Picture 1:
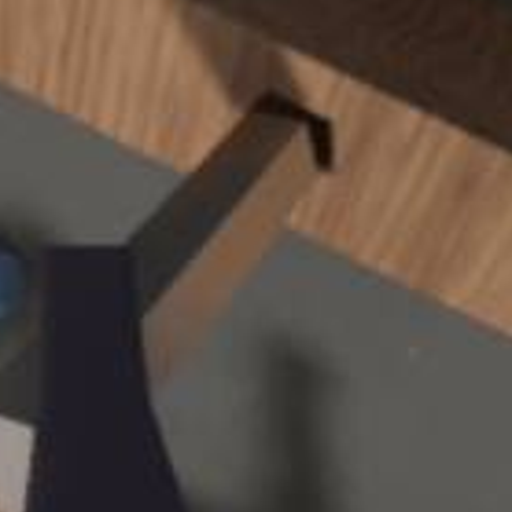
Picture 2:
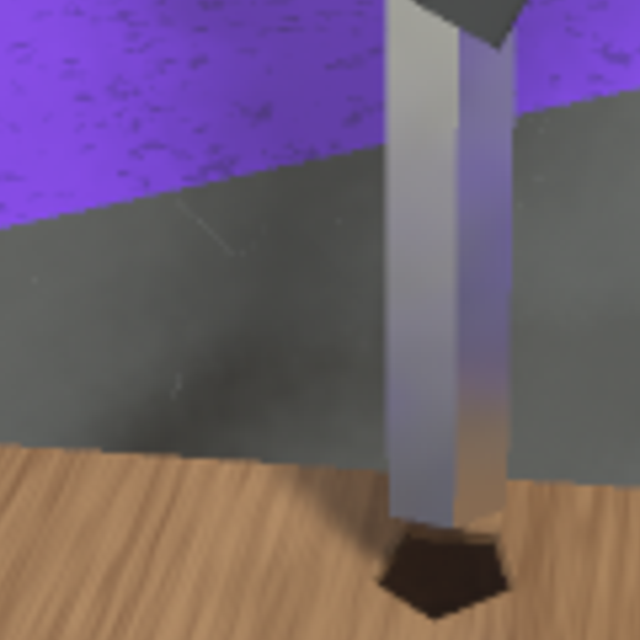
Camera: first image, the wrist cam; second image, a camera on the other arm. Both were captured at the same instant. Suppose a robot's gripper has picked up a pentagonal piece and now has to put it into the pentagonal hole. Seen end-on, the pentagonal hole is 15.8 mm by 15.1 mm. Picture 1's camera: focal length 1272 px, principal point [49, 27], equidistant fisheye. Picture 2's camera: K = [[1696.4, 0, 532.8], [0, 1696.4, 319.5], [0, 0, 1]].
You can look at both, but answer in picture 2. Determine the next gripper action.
Swing the pentagonal piece's back end 18 deg closer to the camera, pivoting on its tip. Turn it 16 deg clockwise, as seen from its back end. Shift the pentagonal piece 3 mm closer to the camera. Then push it straight in.
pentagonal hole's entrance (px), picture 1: [287, 137]
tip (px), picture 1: [273, 153]
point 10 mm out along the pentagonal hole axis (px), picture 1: [259, 183]
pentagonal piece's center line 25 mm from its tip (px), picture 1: [205, 234]
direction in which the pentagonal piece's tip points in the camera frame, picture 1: [0.48, -0.32, 0.82]
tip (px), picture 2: [445, 504]
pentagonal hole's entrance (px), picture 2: [443, 565]
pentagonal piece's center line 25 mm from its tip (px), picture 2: [446, 293]
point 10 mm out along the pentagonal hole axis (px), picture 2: [441, 499]
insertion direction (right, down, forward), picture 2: [-0.01, 0.82, 0.57]
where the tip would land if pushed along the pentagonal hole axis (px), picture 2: [446, 547]
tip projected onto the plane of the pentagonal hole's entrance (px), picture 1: [291, 123]
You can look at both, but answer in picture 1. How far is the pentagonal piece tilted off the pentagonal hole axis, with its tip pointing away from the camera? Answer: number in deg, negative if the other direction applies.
18
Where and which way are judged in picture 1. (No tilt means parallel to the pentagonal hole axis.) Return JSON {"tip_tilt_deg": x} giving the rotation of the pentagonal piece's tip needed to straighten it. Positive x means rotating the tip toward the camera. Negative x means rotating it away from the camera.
{"tip_tilt_deg": 18}
